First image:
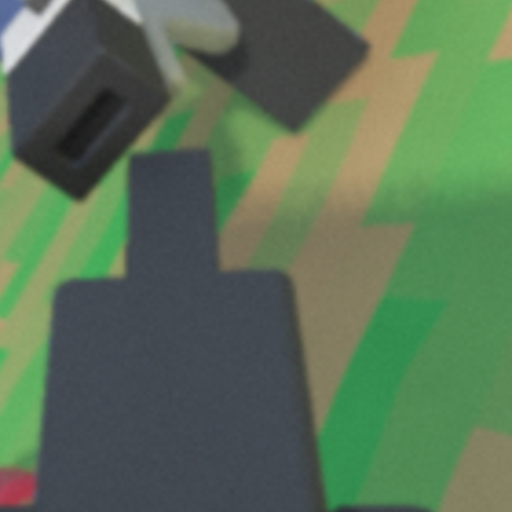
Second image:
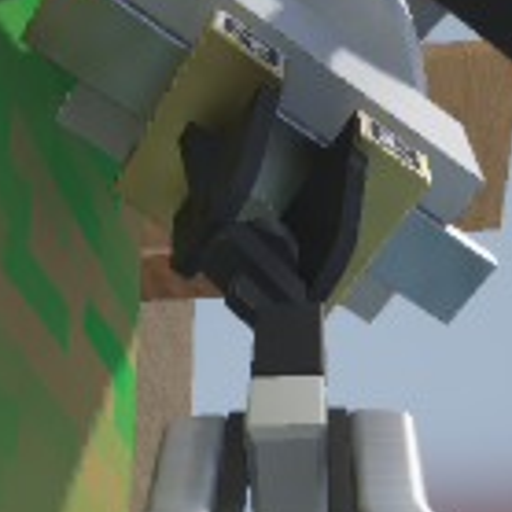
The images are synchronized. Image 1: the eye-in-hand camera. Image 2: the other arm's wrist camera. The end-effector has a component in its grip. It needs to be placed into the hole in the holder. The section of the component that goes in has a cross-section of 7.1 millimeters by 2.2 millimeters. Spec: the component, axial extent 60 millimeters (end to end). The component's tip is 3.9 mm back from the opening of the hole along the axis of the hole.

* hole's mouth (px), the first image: (90, 128)
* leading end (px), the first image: (169, 159)
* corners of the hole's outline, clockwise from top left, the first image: (106, 90), (128, 105), (75, 166), (54, 151)
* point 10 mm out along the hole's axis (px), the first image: (102, 182)
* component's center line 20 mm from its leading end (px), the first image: (174, 337)
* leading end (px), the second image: (247, 315)
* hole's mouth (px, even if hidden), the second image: (292, 349)
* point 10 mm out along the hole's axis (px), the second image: (293, 315)
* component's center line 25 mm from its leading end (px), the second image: (255, 282)
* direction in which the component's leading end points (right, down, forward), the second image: [0.01, 0.34, -0.94]
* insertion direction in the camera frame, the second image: [0.00, 0.56, -0.83]
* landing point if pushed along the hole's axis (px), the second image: (246, 329)
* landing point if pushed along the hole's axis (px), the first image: (162, 139)
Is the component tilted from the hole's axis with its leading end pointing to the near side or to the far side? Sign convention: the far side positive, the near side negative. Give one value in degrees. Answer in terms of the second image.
-14
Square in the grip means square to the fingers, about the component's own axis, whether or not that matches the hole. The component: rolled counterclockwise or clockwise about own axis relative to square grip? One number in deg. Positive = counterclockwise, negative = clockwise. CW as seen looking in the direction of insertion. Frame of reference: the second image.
11
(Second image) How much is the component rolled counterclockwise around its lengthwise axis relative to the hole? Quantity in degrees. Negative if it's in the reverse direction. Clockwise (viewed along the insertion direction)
-42
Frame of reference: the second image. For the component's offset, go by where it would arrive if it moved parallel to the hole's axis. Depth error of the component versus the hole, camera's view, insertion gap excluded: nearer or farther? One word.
nearer
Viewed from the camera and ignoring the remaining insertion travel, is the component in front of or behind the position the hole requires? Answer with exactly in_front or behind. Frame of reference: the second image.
in_front
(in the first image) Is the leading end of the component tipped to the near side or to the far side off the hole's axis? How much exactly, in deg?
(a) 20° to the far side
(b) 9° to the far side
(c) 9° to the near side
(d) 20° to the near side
c
